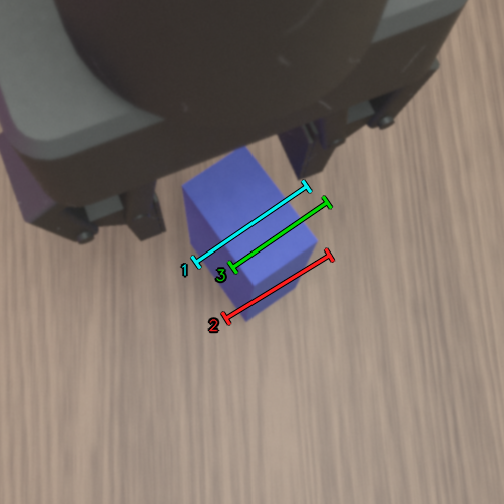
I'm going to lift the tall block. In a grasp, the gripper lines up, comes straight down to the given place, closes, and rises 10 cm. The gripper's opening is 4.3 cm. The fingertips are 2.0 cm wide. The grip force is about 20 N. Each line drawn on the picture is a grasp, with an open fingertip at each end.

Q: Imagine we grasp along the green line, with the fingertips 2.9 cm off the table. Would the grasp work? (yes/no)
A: no
